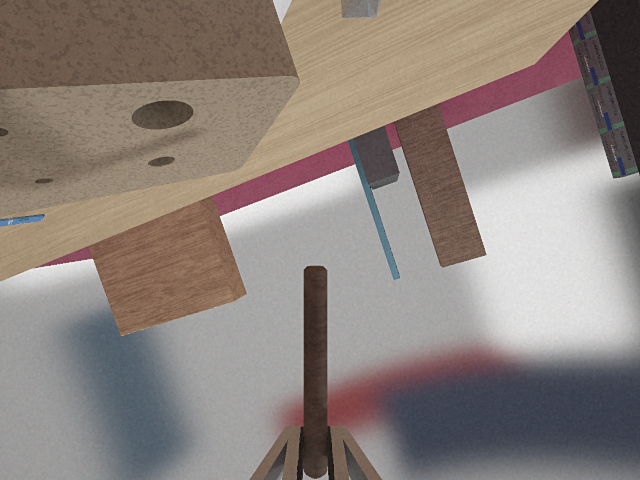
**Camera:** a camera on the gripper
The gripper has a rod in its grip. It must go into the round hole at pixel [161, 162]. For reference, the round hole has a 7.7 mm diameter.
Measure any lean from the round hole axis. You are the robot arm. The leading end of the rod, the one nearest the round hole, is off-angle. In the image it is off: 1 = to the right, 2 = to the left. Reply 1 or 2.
1

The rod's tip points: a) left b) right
b

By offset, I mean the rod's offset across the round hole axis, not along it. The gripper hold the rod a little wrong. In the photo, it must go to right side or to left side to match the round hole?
Left side

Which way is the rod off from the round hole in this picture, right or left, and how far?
Right, 31.2 mm

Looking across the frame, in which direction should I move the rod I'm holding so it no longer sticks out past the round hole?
To the left.

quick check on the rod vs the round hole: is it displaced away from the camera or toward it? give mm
toward the camera, 19.6 mm

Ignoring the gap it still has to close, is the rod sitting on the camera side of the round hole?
Yes

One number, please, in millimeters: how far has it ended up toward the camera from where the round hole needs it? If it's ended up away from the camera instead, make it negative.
+19.6 mm
